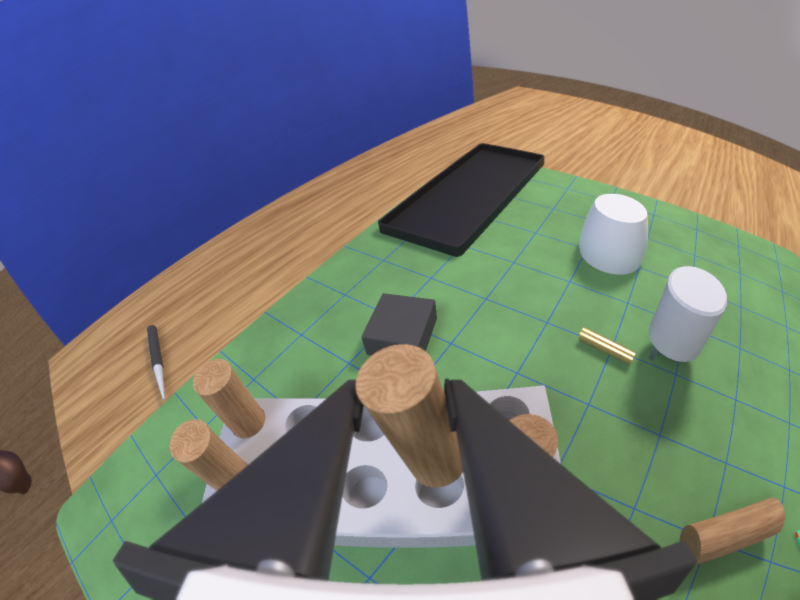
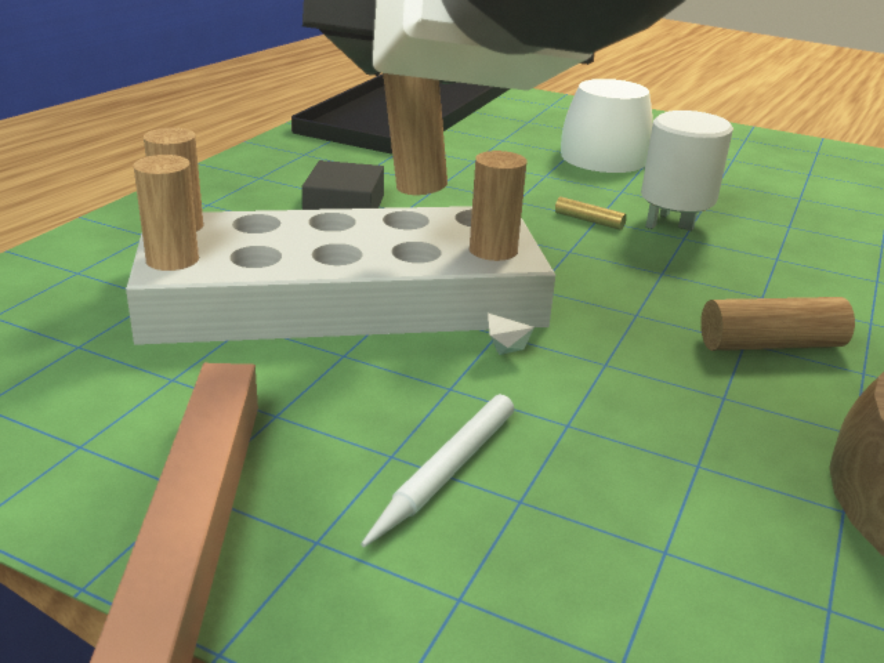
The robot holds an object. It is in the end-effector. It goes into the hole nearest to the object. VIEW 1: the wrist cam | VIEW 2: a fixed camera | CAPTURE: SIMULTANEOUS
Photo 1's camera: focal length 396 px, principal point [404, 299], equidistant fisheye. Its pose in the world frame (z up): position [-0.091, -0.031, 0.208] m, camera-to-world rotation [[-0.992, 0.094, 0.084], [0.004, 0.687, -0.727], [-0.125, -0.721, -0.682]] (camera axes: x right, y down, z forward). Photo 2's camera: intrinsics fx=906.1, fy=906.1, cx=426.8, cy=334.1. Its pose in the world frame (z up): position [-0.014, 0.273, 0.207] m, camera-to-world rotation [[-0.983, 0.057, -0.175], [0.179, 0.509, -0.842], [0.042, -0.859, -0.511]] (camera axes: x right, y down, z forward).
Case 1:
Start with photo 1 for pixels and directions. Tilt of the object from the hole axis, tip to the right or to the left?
right
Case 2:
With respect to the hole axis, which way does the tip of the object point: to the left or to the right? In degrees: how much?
right, 8 deg
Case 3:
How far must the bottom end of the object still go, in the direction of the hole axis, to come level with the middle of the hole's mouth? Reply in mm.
33.2 mm
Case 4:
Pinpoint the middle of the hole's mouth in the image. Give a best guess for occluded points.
[439, 485]
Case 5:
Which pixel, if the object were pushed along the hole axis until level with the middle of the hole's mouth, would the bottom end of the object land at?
[442, 487]
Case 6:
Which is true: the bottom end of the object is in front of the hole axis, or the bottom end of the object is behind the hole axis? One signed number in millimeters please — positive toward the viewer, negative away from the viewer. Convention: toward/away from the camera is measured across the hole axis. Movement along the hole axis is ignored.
1.6
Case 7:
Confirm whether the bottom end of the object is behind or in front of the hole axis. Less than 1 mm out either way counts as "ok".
in front
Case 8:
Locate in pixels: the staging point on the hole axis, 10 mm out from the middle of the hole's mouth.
[438, 478]
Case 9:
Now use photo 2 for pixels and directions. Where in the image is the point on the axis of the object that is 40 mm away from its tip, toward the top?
[412, 94]
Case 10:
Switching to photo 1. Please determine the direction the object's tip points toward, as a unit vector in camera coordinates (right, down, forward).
[0.26, 0.70, 0.67]
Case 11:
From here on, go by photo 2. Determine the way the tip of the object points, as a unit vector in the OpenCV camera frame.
[0.09, 0.84, 0.53]
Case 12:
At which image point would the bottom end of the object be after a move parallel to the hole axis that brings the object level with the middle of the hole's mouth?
[419, 253]
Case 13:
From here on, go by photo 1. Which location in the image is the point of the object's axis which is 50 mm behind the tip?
[405, 397]
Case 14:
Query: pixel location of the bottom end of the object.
[438, 461]
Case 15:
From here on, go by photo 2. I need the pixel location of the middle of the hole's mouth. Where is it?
[416, 252]
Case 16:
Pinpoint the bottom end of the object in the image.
[422, 184]
